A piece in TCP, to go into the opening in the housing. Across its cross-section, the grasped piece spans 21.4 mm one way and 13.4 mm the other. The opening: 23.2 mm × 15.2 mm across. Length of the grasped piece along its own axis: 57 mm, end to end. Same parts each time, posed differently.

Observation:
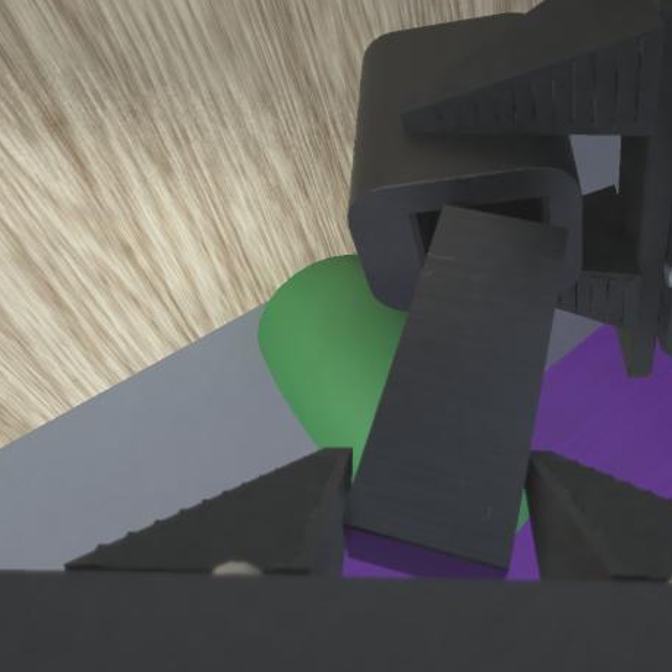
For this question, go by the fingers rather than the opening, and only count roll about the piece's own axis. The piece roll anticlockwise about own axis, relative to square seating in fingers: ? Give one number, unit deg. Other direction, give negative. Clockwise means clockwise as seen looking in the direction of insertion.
0
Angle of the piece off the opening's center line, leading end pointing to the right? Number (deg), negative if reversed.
15
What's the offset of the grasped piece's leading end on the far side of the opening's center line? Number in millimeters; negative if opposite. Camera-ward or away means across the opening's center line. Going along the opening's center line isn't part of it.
-5.7
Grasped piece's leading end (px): [501, 240]
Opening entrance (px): [482, 238]
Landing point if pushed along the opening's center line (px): [499, 215]

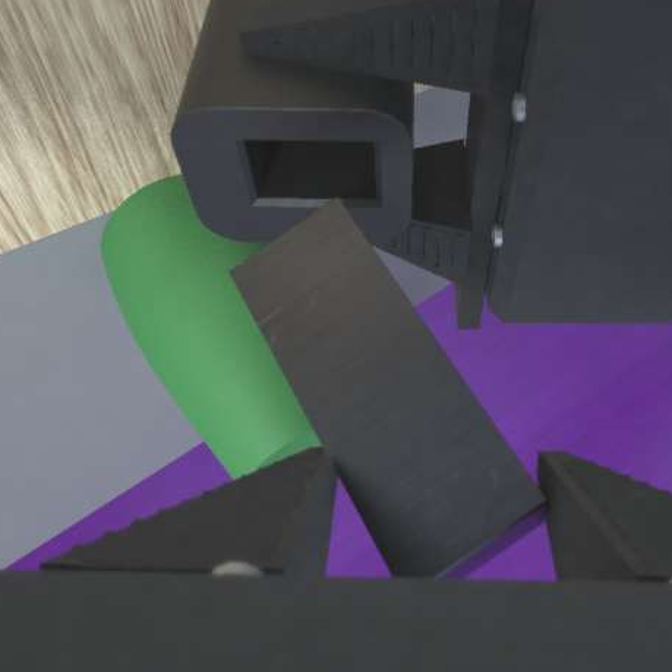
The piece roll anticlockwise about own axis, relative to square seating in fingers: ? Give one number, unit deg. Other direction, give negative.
18
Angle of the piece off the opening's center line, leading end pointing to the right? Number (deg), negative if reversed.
-31
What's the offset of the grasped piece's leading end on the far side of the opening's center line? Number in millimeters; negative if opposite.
-0.1
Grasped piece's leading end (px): [298, 250]
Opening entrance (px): [312, 175]
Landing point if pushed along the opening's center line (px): [308, 174]

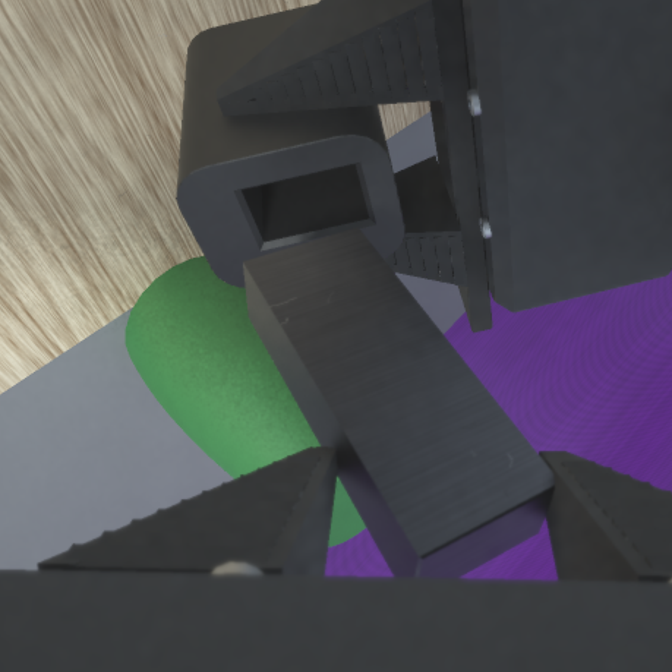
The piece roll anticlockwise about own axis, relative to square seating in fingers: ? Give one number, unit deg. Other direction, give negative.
-5
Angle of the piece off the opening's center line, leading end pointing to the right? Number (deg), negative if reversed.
-21
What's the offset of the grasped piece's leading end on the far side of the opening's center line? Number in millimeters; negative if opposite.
-5.7
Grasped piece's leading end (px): [302, 271]
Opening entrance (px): [308, 208]
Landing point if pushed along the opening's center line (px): [294, 188]

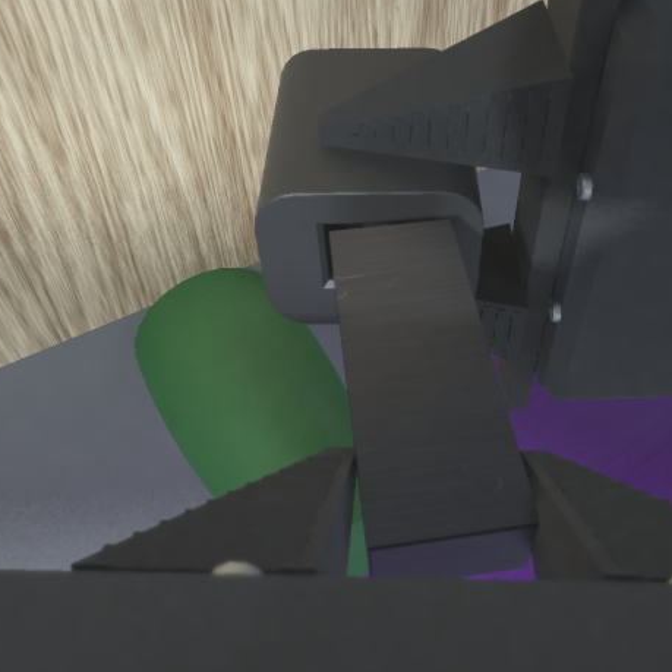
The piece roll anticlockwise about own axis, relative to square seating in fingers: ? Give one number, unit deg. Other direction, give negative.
0
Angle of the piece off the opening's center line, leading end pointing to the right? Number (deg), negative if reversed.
-7
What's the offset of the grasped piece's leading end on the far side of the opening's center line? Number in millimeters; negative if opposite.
-6.6
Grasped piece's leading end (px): [390, 251]
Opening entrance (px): [385, 256]
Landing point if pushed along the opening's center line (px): [389, 231]

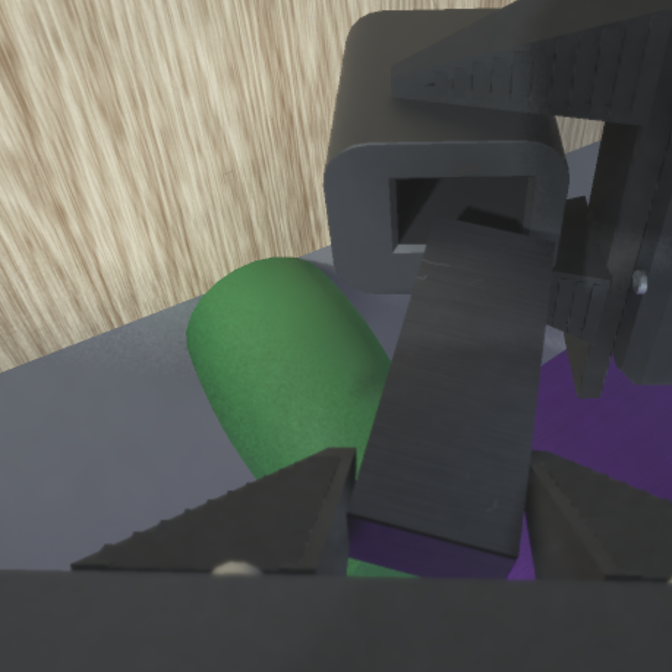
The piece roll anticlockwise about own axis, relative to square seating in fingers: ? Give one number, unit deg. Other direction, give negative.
-5
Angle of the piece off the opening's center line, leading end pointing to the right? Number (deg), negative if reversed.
12
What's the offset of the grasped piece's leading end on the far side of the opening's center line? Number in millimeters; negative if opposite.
5.7
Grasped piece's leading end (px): [488, 254]
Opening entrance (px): [460, 216]
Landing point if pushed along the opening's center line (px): [486, 237]

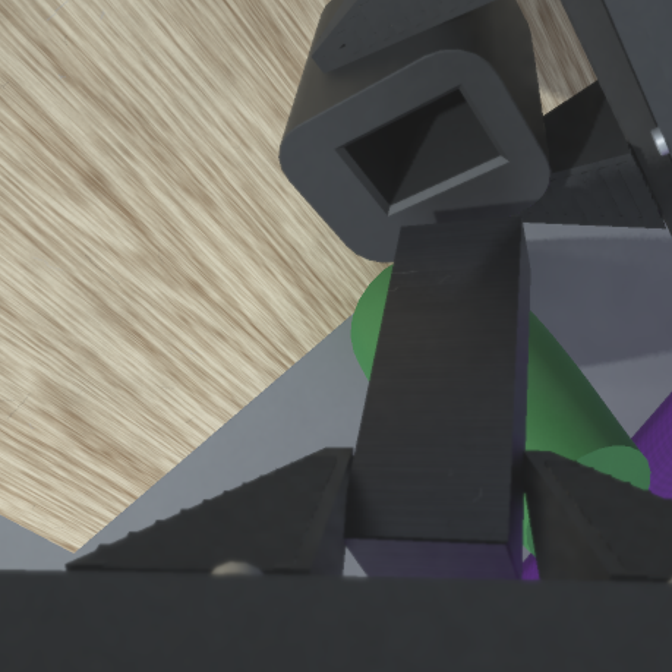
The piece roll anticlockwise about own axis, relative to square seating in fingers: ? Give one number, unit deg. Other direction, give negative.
14
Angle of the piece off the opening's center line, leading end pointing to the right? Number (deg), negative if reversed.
5
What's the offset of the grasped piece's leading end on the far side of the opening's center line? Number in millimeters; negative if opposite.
14.0
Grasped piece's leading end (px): [466, 247]
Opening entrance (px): [421, 155]
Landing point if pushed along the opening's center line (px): [466, 217]

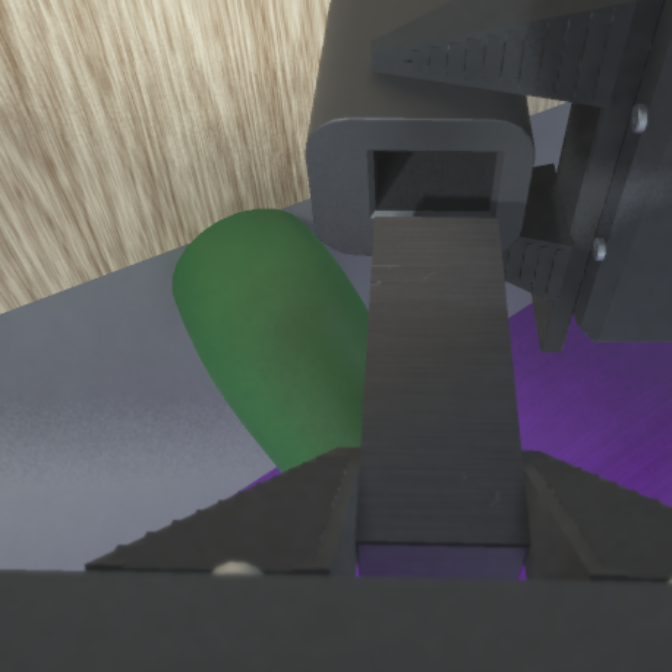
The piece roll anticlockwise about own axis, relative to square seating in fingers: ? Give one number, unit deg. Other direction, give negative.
0
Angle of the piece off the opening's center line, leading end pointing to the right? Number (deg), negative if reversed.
0
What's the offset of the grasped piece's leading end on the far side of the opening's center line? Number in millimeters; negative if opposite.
0.0
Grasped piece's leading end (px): [434, 242]
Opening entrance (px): [433, 186]
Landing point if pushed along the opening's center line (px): [433, 186]

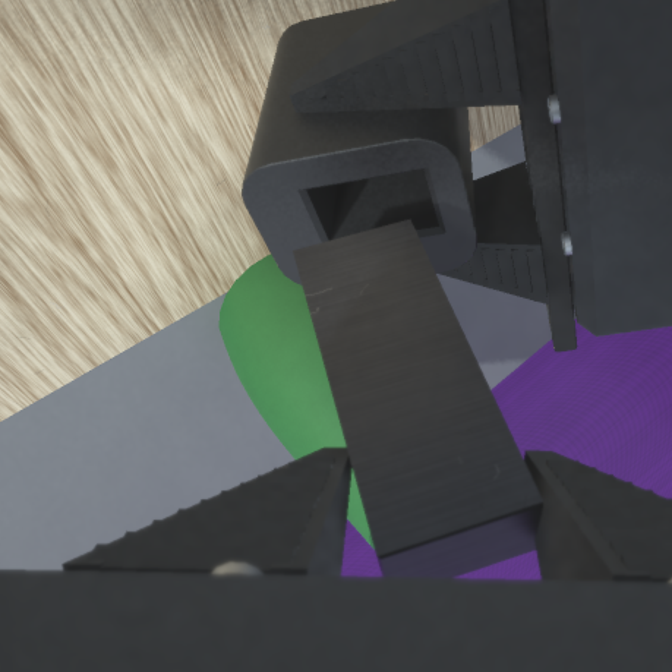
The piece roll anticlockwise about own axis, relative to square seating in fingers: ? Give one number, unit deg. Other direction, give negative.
6
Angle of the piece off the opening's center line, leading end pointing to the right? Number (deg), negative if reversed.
-17
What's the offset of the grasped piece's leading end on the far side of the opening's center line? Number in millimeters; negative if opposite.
-1.0
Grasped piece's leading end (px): [356, 260]
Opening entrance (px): [374, 212]
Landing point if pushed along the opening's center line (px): [361, 207]
